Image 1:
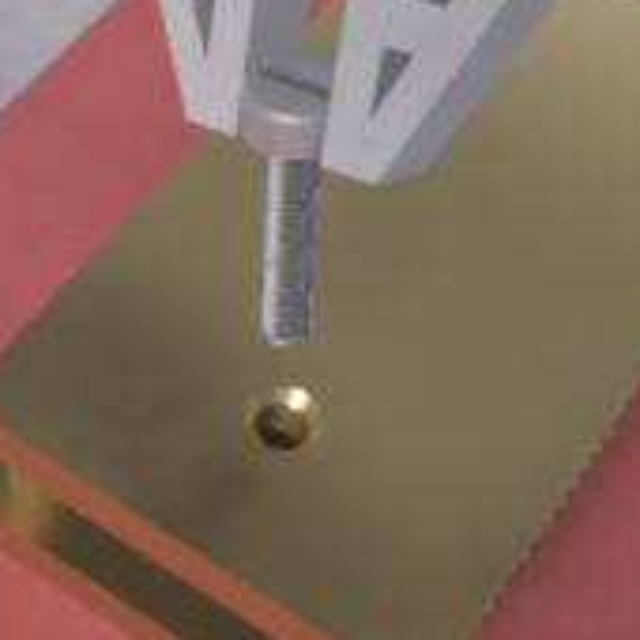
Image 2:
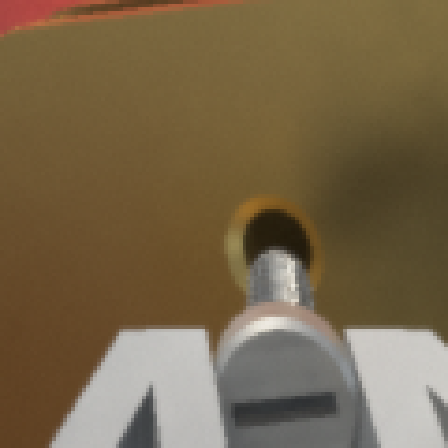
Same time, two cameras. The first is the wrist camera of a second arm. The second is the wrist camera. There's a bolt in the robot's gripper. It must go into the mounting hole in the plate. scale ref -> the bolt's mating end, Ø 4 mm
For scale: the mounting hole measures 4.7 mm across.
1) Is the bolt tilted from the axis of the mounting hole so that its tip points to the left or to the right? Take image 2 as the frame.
left
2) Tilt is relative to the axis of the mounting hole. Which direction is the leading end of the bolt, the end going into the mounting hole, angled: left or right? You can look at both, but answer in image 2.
left
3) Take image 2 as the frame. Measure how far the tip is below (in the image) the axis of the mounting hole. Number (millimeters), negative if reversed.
-1
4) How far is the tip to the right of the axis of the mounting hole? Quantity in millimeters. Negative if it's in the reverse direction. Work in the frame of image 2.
2
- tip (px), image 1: [283, 327]
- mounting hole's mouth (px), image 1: [284, 420]
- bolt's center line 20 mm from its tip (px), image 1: [296, 111]
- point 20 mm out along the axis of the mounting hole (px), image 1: [340, 257]
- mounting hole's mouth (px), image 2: [274, 252]
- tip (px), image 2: [279, 287]
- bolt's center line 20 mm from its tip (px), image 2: [284, 394]
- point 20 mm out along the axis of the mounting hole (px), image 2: [207, 338]
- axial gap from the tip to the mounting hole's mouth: 10 mm
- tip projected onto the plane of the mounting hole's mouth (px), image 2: [308, 246]
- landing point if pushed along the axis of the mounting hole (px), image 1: [258, 406]
